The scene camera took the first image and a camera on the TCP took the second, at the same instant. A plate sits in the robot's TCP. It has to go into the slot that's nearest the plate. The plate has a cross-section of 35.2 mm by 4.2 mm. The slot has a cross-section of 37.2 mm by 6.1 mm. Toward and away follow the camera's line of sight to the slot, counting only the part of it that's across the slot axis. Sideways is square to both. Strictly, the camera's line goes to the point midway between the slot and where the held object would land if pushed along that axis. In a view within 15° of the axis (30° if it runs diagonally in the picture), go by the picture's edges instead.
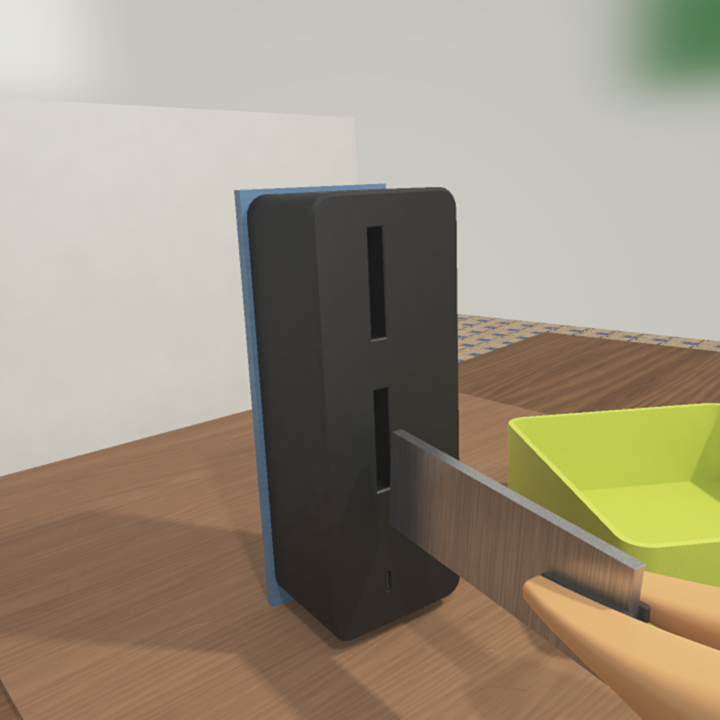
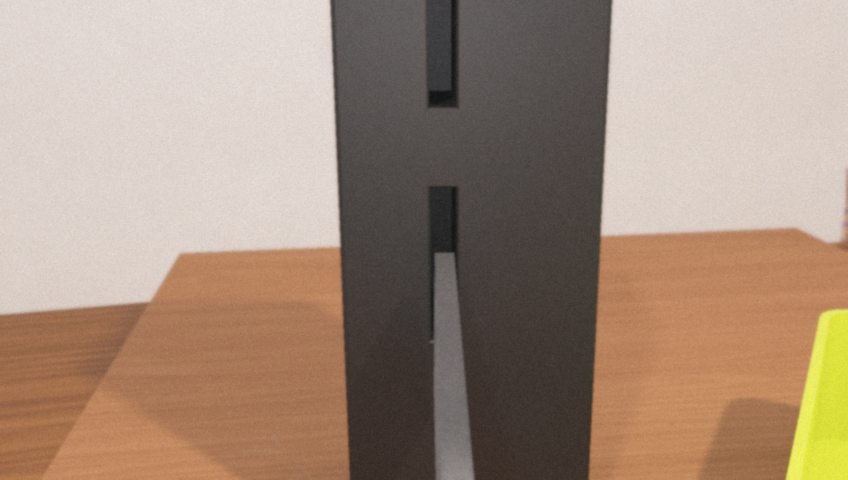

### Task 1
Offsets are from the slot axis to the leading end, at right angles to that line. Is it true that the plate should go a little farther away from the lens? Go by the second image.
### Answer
No
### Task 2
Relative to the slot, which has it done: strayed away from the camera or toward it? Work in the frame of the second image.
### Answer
away
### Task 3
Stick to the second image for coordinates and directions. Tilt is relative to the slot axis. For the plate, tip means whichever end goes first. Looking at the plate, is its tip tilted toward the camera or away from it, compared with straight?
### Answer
toward
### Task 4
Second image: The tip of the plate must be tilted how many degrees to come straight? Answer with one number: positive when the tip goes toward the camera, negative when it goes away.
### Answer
-5°
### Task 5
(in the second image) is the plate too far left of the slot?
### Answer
yes
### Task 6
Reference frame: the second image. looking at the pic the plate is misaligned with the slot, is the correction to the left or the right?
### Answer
to the right
